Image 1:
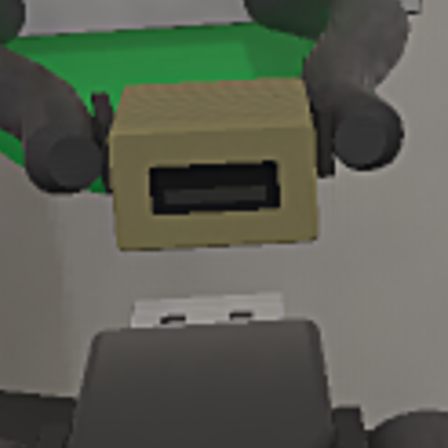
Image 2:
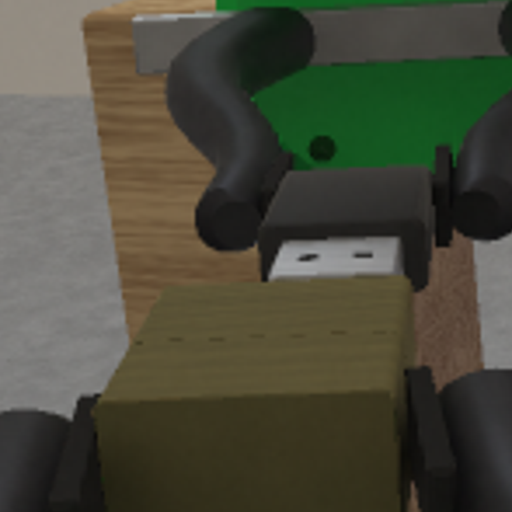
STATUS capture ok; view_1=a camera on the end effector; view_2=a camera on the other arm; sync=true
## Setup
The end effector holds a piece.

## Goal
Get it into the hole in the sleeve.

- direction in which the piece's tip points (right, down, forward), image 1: [-0.09, -0.29, 0.95]
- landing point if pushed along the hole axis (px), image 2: (302, 406)
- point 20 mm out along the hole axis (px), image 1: (212, 244)
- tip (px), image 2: (332, 297)
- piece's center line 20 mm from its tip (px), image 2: (349, 237)
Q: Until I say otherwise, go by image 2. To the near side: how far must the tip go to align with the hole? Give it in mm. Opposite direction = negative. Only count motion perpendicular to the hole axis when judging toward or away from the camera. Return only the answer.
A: 4
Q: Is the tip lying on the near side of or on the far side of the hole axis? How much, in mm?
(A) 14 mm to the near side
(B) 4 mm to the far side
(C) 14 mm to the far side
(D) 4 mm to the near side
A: B
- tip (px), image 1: (209, 322)
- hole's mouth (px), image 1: (214, 188)
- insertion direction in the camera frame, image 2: [-0.03, 0.28, -0.96]
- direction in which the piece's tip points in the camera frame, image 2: [-0.03, 0.28, -0.96]
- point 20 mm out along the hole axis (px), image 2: (316, 273)
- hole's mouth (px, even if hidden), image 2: (291, 351)
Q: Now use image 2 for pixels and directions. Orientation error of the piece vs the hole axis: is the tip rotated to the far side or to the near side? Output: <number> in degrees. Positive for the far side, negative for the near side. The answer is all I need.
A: 0
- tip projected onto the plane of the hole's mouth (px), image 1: (213, 235)
